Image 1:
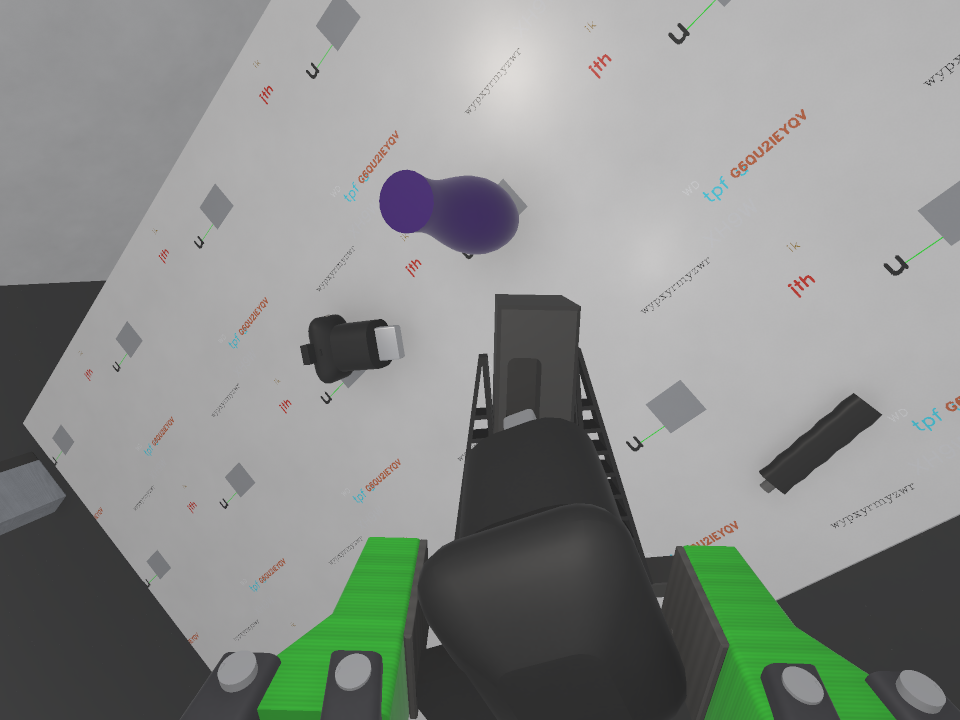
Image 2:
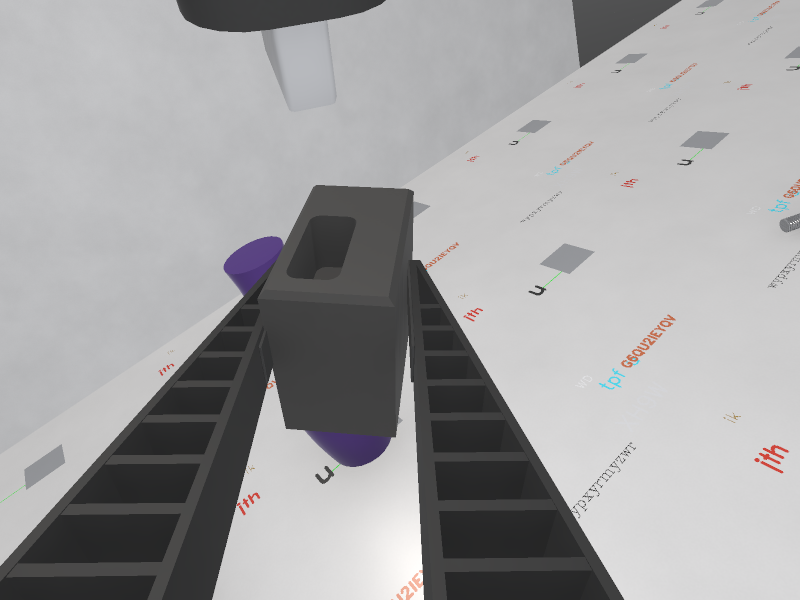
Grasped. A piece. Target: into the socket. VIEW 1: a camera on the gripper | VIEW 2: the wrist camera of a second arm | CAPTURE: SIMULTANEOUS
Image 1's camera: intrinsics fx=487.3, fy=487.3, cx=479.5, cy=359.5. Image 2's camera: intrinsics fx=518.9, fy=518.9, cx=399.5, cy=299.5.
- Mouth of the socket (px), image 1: (523, 395)
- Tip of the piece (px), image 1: (532, 444)
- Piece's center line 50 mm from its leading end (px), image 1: (554, 605)
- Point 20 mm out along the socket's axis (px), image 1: (528, 414)
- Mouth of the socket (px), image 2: (323, 244)
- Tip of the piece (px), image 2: (300, 77)
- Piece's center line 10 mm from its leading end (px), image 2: (289, 17)
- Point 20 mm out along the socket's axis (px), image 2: (314, 160)
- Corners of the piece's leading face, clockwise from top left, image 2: (267, 54), (308, 47), (337, 103), (290, 112)
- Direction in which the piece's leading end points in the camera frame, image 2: [0.03, 0.64, 0.77]
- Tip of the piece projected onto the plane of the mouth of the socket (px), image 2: (320, 251)
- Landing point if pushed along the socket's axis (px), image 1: (522, 403)

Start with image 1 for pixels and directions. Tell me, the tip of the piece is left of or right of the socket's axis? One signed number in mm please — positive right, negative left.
-1.0

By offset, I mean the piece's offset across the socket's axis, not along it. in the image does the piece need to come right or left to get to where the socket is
right

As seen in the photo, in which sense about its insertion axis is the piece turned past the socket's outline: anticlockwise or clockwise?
anticlockwise

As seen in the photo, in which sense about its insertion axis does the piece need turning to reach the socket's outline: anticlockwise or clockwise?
clockwise

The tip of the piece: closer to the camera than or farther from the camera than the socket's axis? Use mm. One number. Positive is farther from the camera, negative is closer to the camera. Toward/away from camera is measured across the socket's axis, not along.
2.7

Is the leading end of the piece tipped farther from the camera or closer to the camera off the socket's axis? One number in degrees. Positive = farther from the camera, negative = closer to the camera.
-11.3

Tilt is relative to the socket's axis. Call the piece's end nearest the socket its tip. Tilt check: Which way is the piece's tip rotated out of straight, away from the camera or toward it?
The tip is rotated 11.3° toward the camera.

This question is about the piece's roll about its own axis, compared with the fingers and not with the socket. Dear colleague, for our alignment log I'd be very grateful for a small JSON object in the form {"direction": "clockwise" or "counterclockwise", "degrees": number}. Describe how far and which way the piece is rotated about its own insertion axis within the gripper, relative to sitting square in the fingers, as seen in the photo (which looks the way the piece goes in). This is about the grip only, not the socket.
{"direction": "counterclockwise", "degrees": 24.5}

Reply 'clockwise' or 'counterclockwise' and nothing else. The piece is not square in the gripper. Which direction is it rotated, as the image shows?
counterclockwise

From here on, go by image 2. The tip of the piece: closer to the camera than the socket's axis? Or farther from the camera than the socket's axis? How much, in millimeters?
Closer, 2.7 mm

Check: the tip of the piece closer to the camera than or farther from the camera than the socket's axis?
Closer
